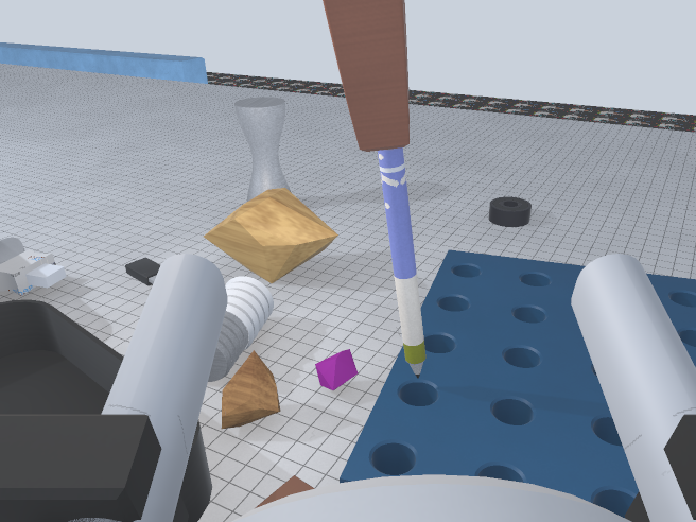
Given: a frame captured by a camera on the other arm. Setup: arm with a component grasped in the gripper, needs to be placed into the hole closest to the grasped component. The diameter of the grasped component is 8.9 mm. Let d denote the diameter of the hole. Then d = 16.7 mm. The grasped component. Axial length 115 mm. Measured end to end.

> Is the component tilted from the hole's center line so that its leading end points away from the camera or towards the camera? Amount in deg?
3 degrees away
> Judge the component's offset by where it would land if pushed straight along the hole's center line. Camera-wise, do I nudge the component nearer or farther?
nearer
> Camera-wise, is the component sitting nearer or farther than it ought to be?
farther
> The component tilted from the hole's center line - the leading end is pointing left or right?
Right
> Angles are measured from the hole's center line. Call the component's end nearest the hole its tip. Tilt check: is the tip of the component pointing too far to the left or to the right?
right
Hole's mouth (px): (418, 392)
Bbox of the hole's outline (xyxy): [399, 380, 438, 404]
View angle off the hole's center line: 51 degrees
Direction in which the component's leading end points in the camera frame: [0.14, 0.84, 0.52]
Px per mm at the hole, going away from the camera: 1.5
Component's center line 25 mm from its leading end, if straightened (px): (419, 329)
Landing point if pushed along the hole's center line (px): (417, 385)
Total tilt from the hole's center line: 7 degrees
